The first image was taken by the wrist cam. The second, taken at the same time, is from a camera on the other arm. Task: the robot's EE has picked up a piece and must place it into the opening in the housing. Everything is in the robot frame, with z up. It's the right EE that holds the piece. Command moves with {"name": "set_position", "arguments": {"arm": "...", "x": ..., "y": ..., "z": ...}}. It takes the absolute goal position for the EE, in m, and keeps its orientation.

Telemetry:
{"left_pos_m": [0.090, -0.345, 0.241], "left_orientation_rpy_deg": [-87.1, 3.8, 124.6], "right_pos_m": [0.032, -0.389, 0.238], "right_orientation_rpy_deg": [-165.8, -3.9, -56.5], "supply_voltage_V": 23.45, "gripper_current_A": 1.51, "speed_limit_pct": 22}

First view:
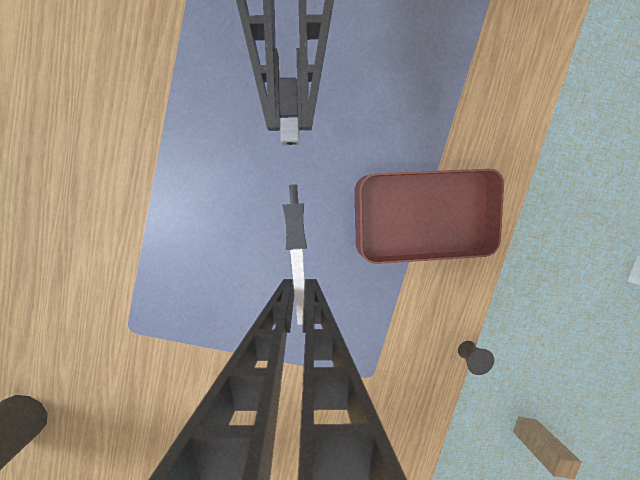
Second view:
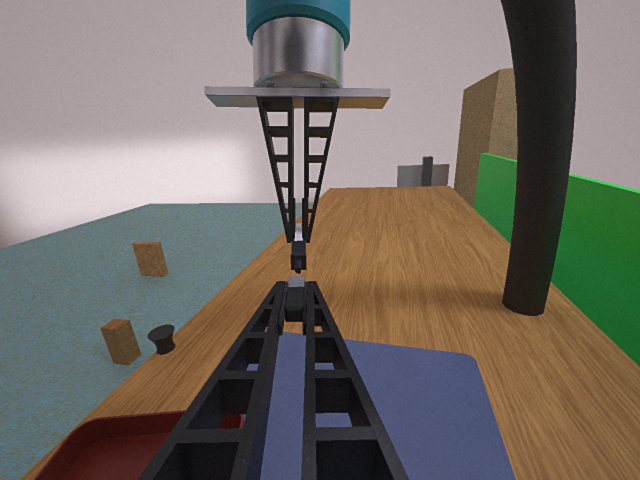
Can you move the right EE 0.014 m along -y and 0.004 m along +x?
{"name": "set_position", "arguments": {"arm": "right", "x": 0.036, "y": -0.403, "z": 0.238}}

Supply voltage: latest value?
23.45 V
